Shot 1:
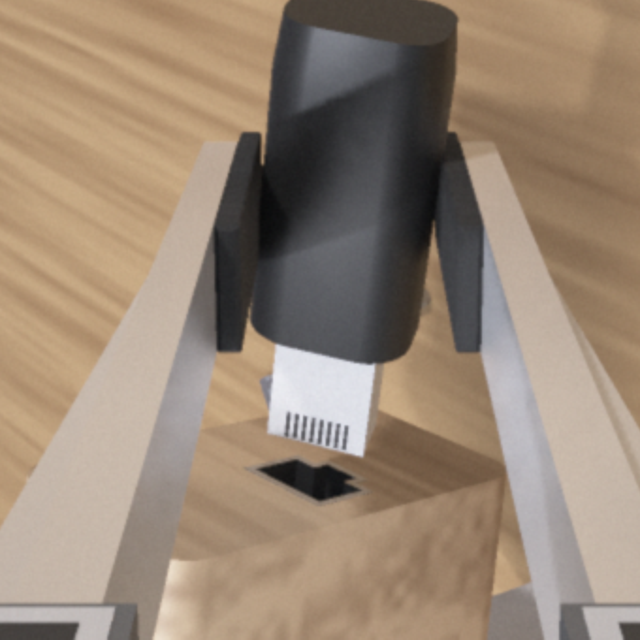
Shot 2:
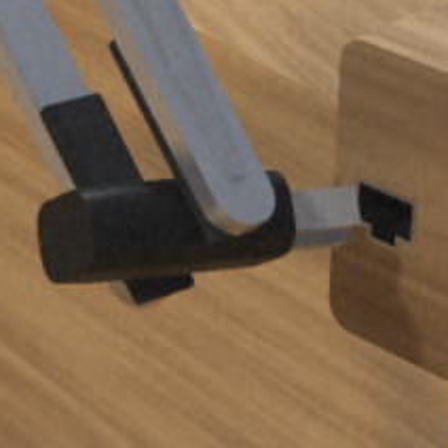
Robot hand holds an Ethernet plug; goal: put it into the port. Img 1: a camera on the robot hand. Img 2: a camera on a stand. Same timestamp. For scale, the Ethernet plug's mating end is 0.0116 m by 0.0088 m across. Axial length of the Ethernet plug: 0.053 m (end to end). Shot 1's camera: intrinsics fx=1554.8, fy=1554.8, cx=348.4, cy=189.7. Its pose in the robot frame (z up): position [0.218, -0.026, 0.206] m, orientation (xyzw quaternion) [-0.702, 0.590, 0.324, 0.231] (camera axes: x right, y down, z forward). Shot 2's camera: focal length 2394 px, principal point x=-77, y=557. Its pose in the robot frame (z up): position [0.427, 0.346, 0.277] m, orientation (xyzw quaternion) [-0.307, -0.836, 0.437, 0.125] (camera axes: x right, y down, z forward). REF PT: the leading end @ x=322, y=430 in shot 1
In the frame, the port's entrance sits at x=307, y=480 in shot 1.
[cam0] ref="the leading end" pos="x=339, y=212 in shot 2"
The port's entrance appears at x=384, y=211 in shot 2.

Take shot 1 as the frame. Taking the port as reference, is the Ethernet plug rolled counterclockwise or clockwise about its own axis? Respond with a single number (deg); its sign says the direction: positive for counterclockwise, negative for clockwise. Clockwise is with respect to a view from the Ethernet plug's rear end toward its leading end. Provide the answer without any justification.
34
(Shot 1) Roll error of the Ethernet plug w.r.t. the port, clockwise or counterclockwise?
Counterclockwise
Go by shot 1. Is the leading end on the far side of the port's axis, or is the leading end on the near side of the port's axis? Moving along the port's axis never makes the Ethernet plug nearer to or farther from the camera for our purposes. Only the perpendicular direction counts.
Near side
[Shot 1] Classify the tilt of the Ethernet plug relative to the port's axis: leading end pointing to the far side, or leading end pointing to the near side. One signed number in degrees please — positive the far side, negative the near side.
17
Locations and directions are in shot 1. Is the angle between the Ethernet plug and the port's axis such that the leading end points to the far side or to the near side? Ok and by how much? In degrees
Far side, 17°
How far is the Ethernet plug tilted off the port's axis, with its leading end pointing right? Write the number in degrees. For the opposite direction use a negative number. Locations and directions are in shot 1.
-1
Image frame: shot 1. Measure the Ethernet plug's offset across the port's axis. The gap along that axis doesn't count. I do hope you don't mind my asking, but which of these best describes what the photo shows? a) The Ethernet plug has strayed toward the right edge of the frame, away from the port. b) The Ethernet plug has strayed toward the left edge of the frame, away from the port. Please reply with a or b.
a
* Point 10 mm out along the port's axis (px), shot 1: x=315, y=401
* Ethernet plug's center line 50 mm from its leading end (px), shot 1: x=368, y=40
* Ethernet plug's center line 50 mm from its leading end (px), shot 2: x=81, y=235
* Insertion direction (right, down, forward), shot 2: [0.78, -0.40, 0.48]
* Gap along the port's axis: 7.7 mm
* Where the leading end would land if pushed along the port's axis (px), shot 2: x=370, y=197
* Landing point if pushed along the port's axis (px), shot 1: x=316, y=491
